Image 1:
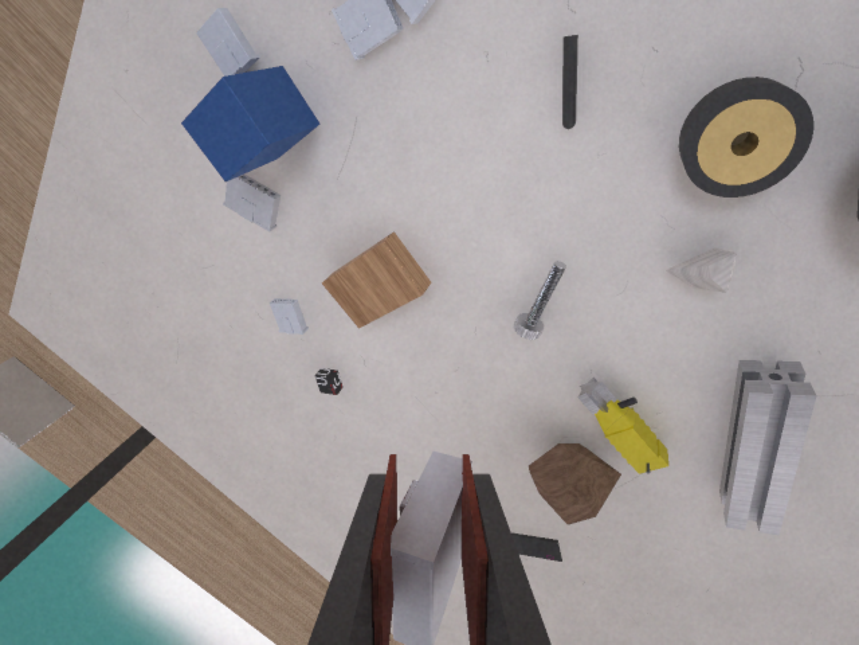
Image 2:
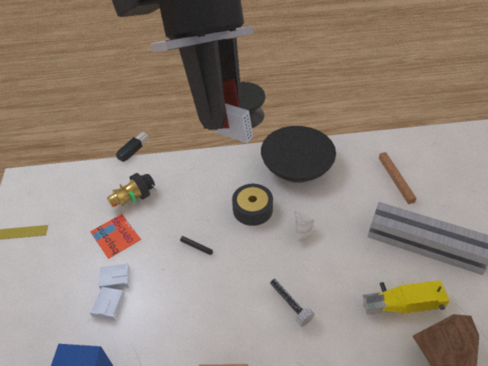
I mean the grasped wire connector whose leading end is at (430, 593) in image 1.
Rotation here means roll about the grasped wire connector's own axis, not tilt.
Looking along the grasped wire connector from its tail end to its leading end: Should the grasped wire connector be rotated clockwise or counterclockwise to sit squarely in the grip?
counterclockwise
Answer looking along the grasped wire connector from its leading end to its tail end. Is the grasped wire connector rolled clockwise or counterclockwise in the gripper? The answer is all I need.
counterclockwise
